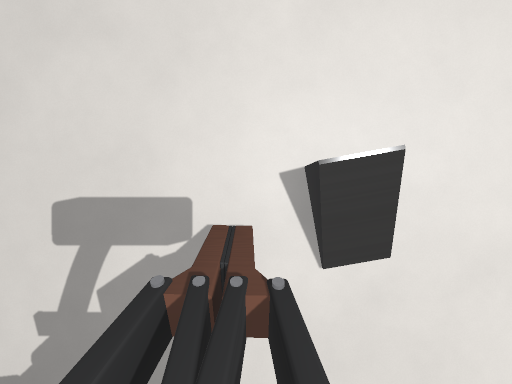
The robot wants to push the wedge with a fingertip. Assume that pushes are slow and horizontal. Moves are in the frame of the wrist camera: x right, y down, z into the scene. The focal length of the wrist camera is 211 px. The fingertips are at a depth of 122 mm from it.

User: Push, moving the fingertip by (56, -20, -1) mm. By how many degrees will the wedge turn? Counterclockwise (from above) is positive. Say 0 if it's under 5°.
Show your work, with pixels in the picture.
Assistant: The push goes from (233, 241) to (330, 206).
In the picture, it goes mostly right.
The center of mass is at (351, 198).
The push's line passes through the center of mass.
Pushing right, through the center of mass, slides it with almost no turn.
Answer: 0

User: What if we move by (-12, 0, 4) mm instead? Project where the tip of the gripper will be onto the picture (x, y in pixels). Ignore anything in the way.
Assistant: (213, 240)

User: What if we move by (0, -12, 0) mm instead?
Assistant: (233, 221)

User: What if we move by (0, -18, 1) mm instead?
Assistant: (233, 210)

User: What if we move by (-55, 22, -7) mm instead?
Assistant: (130, 286)

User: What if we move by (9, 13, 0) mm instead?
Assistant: (249, 264)
